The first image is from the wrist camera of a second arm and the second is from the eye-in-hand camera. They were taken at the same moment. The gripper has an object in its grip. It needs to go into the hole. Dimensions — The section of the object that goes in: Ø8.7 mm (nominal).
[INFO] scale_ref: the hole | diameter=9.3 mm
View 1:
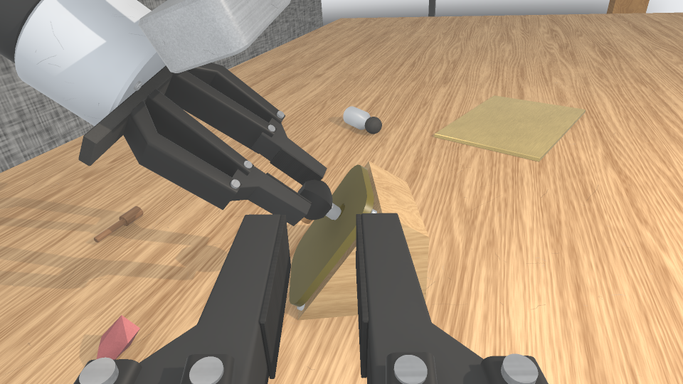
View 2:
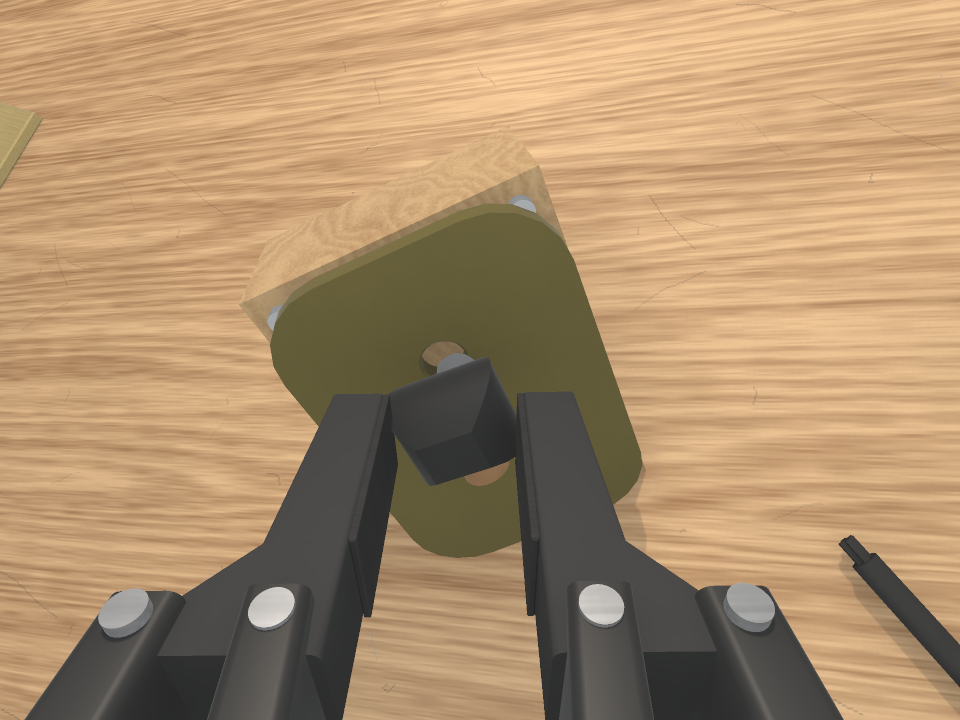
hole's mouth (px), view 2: (444, 361)
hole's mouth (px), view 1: (340, 210)

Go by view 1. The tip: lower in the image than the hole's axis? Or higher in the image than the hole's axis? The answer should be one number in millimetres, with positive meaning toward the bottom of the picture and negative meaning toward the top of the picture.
3.1

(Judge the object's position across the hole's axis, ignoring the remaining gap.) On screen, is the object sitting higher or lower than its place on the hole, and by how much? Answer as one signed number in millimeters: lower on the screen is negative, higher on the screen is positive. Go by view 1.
-3.1 mm

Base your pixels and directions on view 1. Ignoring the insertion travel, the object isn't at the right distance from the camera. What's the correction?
Move it farther from the camera.
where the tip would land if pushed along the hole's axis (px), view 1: (338, 215)
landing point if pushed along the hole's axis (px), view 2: (458, 365)
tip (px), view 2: (458, 367)
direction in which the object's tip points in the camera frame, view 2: [0.00, -0.54, 0.84]
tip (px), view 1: (337, 215)
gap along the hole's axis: 0.6 mm
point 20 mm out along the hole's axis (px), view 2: (453, 426)
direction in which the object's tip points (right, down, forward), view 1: [0.79, 0.56, 0.25]
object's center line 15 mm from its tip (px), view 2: (456, 412)
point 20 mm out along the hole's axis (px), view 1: (312, 196)

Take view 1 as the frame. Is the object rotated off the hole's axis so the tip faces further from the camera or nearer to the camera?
nearer

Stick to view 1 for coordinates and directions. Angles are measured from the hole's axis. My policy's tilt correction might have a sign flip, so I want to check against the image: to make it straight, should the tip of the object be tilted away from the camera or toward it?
The tip should be tilted away from the camera.
